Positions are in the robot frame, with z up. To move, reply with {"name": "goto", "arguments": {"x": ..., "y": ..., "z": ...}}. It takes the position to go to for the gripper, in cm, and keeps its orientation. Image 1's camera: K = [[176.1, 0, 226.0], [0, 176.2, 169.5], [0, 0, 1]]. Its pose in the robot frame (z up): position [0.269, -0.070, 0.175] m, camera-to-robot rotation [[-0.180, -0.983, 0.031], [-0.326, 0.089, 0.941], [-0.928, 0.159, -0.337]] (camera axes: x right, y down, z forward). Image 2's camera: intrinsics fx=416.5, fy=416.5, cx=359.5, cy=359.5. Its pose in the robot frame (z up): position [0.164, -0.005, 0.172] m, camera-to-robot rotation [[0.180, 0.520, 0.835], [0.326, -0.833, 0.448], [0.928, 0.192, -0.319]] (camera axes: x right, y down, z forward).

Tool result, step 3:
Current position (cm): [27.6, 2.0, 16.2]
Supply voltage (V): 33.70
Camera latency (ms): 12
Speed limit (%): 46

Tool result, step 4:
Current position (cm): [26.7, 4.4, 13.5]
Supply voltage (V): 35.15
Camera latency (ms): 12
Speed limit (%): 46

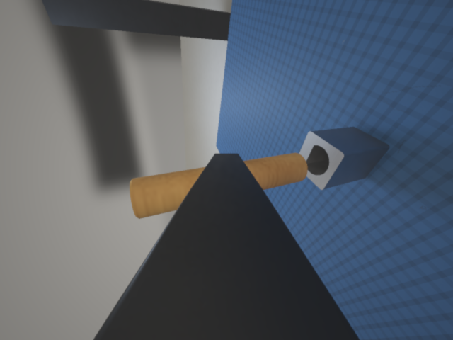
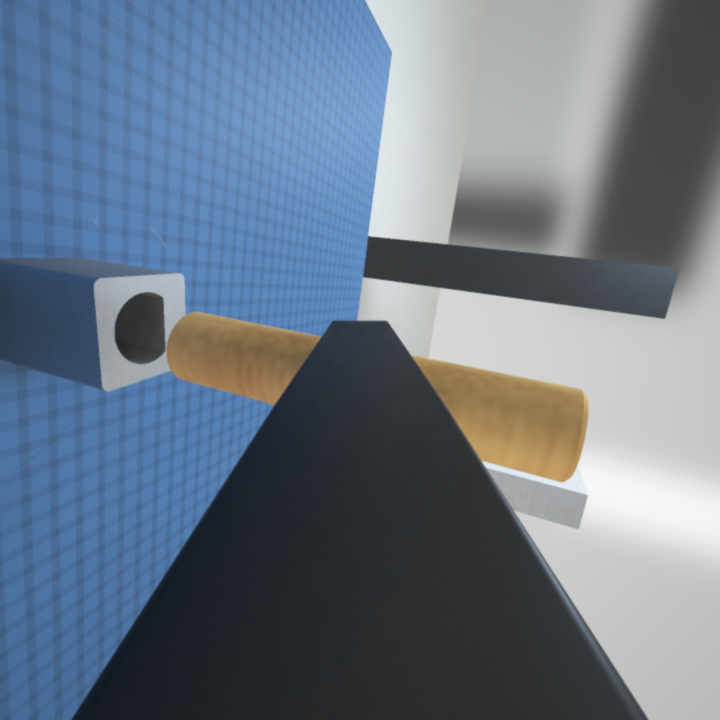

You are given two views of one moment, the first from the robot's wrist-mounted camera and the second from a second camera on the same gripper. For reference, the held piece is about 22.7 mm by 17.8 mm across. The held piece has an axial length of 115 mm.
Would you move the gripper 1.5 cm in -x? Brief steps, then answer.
Now at [26.7, 4.4, 13.5]
Move by [-1.5, 0.0, 0.0]
x: 26.7 - 1.5 = 25.2
y: 4.4 + 0.0 = 4.4
z: 13.5 + 0.0 = 13.5
Final answer: {"name": "goto", "arguments": {"x": 25.2, "y": 4.4, "z": 13.5}}
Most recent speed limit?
46%
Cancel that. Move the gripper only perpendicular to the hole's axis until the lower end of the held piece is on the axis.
{"name": "goto", "arguments": {"x": 26.9, "y": 4.8, "z": 13.5}}
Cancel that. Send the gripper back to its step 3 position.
{"name": "goto", "arguments": {"x": 27.6, "y": 2.0, "z": 16.2}}
